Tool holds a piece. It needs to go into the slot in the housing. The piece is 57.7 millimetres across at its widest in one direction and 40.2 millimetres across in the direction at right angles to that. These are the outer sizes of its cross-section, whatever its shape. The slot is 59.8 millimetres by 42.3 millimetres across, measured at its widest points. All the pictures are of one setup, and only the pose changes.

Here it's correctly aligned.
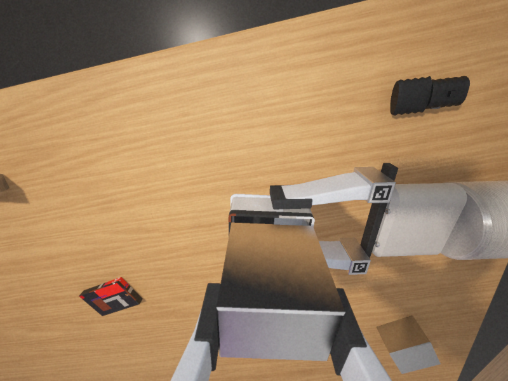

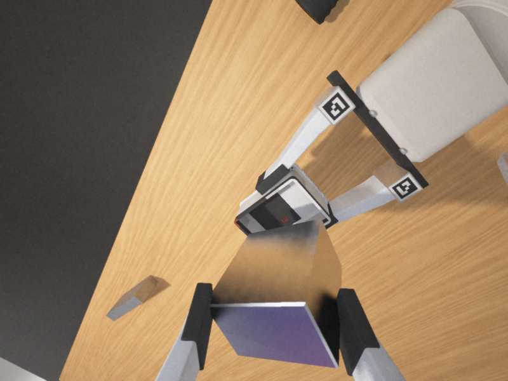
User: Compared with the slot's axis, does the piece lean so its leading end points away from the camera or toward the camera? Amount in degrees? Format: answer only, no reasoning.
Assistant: 0°

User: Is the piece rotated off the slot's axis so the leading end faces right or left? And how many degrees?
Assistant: Right, 11°

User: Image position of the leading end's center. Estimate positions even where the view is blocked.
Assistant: (293, 248)

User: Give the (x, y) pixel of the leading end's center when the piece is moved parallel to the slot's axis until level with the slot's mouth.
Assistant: (293, 235)

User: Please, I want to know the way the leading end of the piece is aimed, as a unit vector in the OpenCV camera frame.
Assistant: [0.36, -0.42, 0.83]

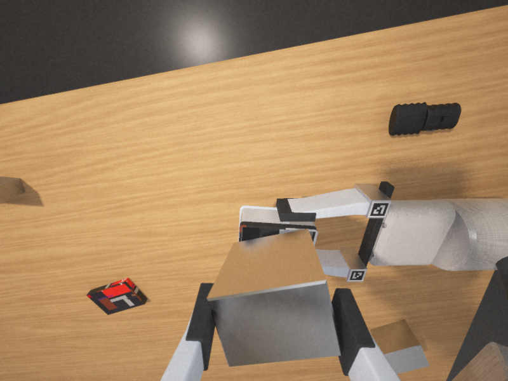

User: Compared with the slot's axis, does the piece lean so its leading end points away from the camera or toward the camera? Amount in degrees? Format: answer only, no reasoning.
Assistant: Away, 17°

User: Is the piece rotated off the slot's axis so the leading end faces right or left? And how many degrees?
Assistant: Right, 4°

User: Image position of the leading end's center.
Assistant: (275, 259)

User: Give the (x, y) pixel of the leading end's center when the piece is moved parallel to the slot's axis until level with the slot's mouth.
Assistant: (274, 245)

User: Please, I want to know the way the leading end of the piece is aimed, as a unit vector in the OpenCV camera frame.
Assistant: [0.11, -0.19, 0.98]

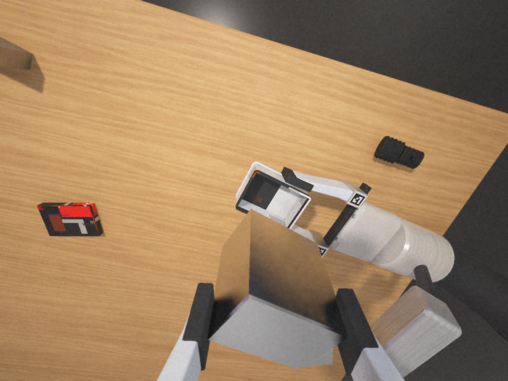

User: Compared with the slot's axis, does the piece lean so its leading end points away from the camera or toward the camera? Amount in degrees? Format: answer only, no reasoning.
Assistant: Toward, 5°

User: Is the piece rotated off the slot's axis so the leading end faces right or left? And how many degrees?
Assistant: Right, 2°

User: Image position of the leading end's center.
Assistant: (269, 243)

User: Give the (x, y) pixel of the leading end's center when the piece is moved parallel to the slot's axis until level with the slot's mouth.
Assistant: (264, 205)

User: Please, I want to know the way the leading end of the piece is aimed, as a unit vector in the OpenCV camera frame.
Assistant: [0.00, -0.49, 0.87]

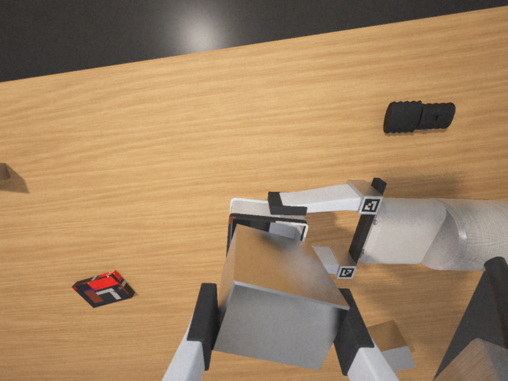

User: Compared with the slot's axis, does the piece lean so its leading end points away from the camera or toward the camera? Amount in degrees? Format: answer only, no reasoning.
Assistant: Away, 13°

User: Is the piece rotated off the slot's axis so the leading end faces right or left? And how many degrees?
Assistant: Left, 5°

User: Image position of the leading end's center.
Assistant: (265, 256)

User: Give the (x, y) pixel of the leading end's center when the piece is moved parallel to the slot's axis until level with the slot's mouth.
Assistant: (265, 242)

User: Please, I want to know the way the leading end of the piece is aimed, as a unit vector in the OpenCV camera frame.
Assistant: [-0.05, -0.25, 0.97]

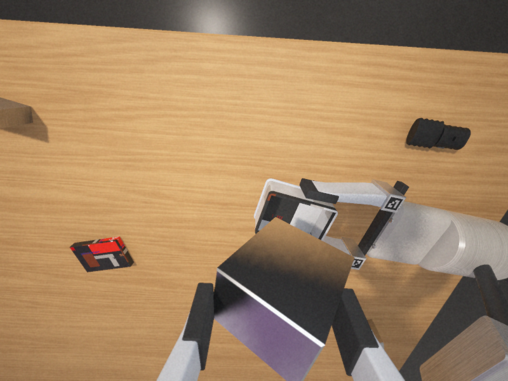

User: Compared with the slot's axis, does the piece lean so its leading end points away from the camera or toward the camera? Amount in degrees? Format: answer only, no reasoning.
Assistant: Away, 15°

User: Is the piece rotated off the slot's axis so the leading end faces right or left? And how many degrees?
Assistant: Right, 29°

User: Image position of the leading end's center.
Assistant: (304, 256)

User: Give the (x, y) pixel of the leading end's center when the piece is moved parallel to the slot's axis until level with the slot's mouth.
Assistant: (295, 222)

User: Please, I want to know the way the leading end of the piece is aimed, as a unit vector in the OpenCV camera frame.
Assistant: [0.55, -0.31, 0.78]

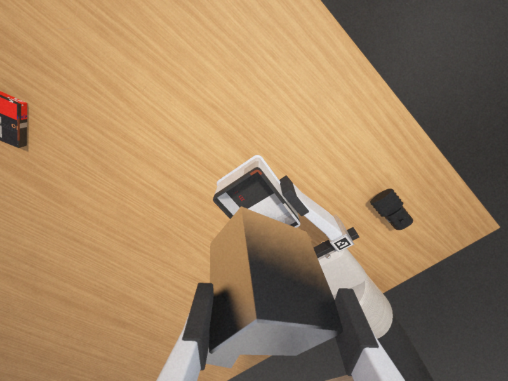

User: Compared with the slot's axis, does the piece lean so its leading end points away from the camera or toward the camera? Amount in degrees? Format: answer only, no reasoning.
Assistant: Toward, 11°

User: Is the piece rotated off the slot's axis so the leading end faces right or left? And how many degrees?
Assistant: Left, 9°

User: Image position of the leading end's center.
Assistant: (259, 236)

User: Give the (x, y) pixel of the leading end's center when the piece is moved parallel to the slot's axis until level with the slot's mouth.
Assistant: (259, 215)

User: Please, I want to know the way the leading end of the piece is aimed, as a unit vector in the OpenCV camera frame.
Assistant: [-0.14, -0.64, 0.75]

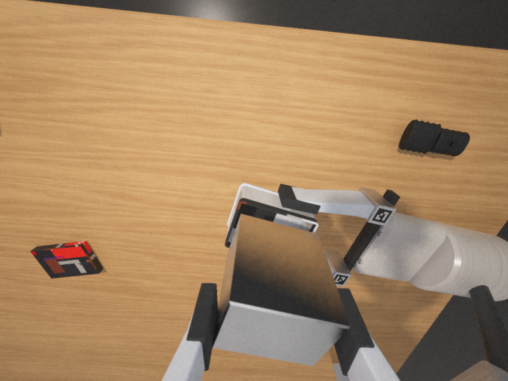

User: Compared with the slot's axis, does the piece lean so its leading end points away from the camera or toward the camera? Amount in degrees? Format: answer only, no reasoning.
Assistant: Toward, 2°

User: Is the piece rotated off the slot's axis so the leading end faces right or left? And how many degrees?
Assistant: Right, 1°

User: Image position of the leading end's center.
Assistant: (271, 243)

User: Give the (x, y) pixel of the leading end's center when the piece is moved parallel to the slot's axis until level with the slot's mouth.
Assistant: (270, 235)

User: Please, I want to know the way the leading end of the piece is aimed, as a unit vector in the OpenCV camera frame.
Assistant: [0.03, -0.49, 0.87]
